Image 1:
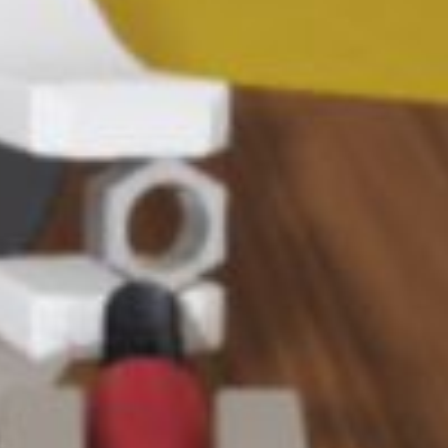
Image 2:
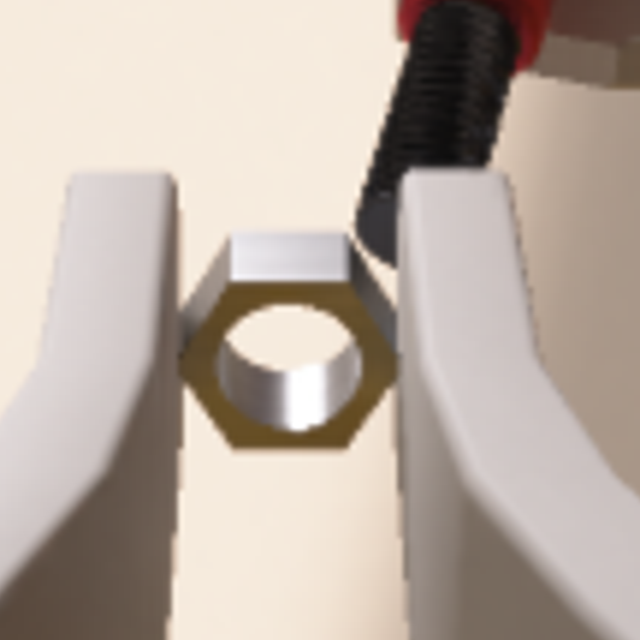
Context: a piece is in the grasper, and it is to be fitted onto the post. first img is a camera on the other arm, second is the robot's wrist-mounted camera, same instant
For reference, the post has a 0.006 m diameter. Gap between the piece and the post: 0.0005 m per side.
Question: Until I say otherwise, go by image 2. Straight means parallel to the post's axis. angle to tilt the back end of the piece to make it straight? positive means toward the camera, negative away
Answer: -23°
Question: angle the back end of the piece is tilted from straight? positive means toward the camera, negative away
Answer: +23°
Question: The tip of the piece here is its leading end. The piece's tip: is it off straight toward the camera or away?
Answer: Away, by 23°.
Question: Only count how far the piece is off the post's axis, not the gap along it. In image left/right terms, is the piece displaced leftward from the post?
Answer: Yes
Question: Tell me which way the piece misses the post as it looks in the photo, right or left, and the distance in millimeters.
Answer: Left, 4.6 millimeters
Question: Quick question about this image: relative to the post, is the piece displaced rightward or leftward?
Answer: It's displaced leftward.
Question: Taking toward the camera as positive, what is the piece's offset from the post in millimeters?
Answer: -2.8 mm
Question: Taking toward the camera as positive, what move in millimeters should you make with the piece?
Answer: 2.8 mm
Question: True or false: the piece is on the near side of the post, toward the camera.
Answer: False
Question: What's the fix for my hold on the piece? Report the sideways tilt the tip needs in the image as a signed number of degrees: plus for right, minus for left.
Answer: 10°
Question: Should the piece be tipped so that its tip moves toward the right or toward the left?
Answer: Its tip should move toward the right.
